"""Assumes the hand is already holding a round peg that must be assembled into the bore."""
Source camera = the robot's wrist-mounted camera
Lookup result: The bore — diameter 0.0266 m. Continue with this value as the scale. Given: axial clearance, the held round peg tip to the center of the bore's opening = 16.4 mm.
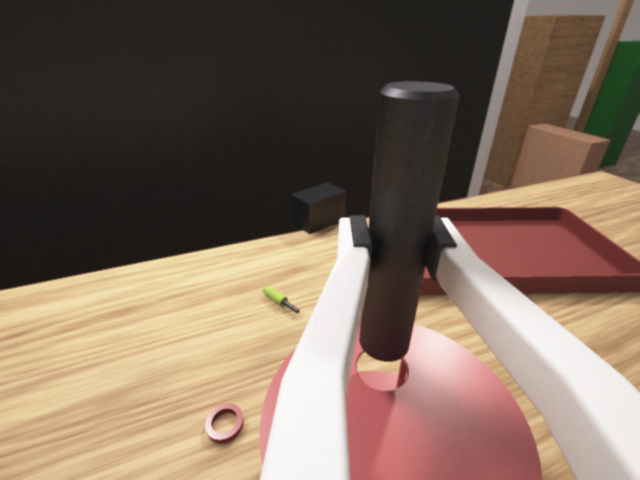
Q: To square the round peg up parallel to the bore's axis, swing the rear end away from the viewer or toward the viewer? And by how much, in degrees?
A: 0°

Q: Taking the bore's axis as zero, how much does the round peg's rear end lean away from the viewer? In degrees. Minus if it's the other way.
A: 0

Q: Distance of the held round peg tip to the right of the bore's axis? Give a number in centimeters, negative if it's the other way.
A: -0.07

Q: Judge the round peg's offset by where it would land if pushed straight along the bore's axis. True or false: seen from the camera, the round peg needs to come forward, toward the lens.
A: True

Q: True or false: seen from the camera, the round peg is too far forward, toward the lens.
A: False
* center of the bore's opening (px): (381, 366)
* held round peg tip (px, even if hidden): (383, 343)
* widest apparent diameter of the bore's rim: 52 px
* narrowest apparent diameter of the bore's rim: 41 px
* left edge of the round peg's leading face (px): (363, 339)
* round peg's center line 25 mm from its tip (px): (388, 307)
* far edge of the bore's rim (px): (384, 347)
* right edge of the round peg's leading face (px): (404, 348)
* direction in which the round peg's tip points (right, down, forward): [0.00, 0.86, 0.52]
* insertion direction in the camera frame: [0.00, 0.86, 0.52]
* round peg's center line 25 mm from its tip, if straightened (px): (388, 307)
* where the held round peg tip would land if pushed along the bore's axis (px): (380, 364)
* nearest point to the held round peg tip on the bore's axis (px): (384, 345)
